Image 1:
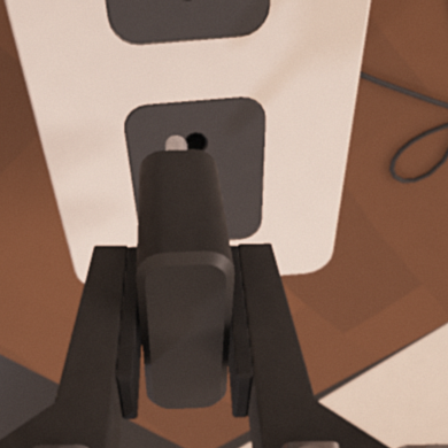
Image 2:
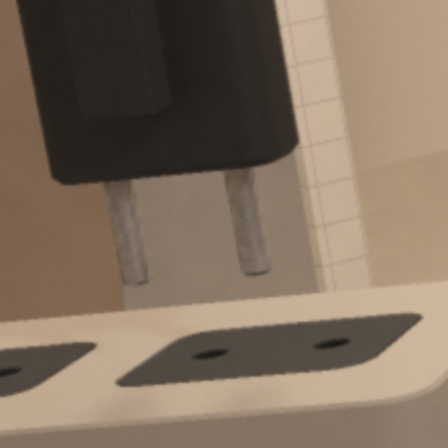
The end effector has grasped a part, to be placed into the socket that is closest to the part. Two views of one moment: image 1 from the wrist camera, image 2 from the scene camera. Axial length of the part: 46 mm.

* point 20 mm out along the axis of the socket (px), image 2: (246, 214)
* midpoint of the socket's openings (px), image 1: (197, 178)

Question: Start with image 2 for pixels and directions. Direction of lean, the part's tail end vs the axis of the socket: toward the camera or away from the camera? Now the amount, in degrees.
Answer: 0 degrees
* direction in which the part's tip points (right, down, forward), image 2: [0.15, 0.95, 0.26]
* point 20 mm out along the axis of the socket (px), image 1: (203, 229)
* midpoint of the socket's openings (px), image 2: (270, 349)

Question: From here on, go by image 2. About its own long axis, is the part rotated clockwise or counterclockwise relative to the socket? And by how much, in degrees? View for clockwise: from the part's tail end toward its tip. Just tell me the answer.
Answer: 3 degrees clockwise

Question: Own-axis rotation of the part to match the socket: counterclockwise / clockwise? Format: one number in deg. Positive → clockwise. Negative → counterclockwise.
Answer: -3
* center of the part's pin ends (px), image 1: (176, 183)
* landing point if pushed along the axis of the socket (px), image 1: (174, 154)
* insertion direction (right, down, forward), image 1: [-0.05, -0.67, 0.74]
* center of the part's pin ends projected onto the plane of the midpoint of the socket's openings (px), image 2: (212, 362)
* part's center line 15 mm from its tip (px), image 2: (177, 175)
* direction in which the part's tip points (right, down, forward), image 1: [-0.04, -0.67, 0.74]

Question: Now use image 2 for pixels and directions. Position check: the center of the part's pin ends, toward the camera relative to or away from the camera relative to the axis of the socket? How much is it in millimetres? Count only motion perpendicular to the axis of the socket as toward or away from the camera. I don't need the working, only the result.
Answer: 2 mm toward

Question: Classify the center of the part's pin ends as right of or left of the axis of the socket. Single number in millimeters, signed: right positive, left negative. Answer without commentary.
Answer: -9

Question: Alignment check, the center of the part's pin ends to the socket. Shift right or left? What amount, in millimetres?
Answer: 9 mm right

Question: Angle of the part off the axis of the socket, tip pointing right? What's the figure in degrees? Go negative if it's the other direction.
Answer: 0

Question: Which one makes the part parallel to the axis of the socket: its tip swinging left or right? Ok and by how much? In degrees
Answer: 0 degrees
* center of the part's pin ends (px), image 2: (197, 278)

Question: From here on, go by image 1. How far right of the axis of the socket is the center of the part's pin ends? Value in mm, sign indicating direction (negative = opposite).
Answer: -5

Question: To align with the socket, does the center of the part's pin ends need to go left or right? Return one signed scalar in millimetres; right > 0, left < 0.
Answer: 5
